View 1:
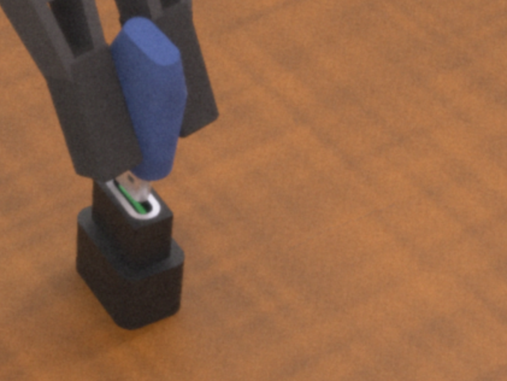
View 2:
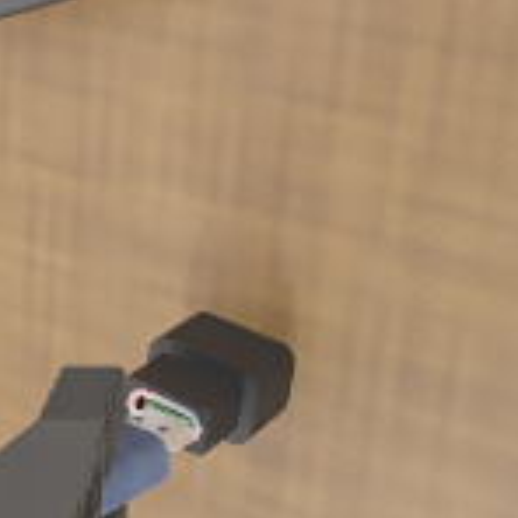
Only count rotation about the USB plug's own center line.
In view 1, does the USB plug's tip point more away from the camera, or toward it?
away
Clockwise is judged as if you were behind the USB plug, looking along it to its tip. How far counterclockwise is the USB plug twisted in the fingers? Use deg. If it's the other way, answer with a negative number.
-2.9
